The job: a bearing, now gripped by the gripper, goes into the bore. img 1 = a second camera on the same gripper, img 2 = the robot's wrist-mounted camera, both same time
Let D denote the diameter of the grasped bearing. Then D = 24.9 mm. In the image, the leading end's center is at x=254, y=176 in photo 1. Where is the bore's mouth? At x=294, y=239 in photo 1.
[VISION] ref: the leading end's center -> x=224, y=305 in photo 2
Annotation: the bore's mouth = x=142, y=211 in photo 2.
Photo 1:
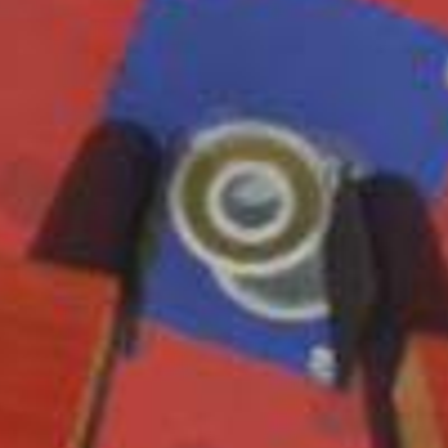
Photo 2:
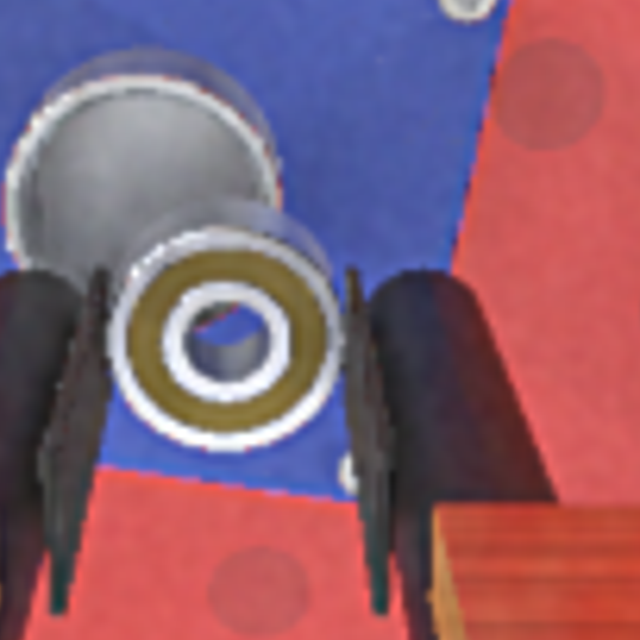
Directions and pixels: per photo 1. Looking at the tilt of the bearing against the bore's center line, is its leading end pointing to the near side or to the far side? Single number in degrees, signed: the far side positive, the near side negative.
0
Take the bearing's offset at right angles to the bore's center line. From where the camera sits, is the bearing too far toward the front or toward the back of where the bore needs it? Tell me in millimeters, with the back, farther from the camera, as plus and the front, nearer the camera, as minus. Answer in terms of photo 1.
-12 mm
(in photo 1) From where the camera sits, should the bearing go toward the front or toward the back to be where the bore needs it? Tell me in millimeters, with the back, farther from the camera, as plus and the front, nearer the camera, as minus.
+12 mm
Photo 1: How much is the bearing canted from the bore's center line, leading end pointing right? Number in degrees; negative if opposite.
1
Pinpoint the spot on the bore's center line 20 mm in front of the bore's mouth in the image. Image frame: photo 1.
x=296, y=296
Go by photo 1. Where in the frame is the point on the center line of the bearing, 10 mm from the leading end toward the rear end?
x=250, y=200
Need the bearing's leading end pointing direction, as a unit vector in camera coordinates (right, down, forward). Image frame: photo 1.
[0.04, -0.28, 0.96]
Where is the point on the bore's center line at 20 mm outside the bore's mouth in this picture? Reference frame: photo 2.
x=131, y=275
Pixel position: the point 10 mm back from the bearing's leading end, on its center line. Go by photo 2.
x=227, y=340
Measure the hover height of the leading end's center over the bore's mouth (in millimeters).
2 mm
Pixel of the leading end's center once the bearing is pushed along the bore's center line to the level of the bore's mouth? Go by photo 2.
x=224, y=299
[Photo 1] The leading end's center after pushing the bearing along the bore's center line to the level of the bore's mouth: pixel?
x=254, y=172
